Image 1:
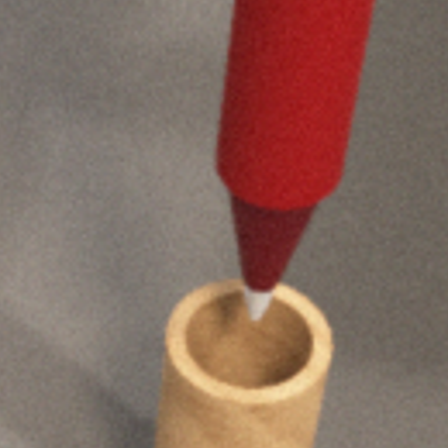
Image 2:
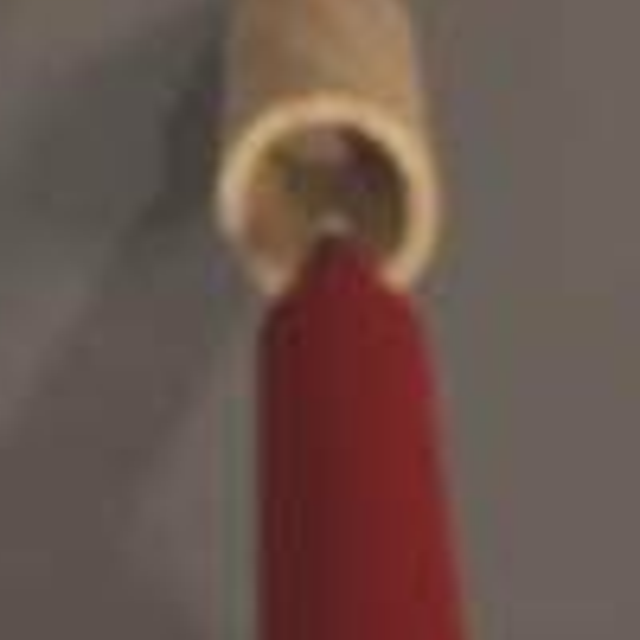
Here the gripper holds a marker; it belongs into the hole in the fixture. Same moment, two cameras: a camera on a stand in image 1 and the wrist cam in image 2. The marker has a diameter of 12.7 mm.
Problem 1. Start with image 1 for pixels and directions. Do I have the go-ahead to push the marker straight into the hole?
Yes. It's lined up and straight, so slide it straight in.
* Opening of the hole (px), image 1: (249, 339)
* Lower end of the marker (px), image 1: (255, 316)
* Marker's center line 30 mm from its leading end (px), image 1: (286, 112)
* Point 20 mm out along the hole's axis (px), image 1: (268, 211)
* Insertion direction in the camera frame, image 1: [0.03, 0.60, 0.80]
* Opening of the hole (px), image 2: (328, 204)
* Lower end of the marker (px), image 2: (332, 222)
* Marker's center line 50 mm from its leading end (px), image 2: (354, 545)
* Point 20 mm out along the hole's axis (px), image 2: (335, 312)
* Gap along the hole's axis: 4.2 mm
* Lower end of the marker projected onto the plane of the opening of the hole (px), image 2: (331, 200)
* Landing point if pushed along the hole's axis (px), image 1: (251, 341)
